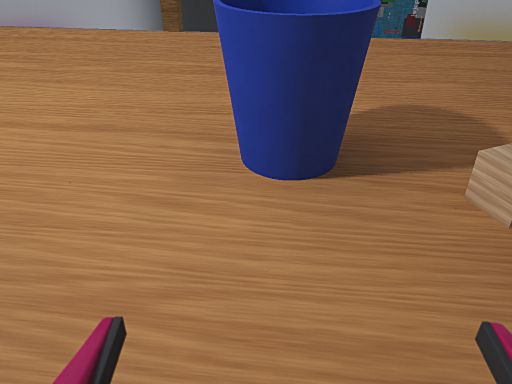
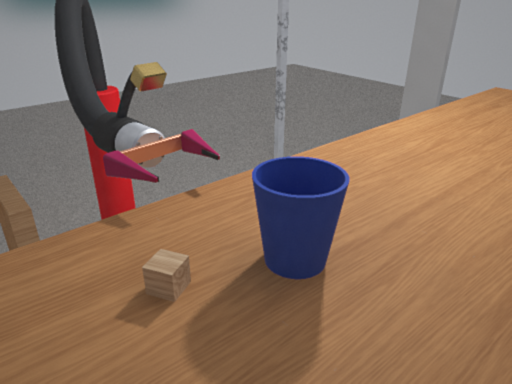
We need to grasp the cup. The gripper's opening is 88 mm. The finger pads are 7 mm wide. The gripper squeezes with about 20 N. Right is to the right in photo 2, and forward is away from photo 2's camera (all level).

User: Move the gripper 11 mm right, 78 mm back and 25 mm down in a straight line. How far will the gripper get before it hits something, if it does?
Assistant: About 45 mm
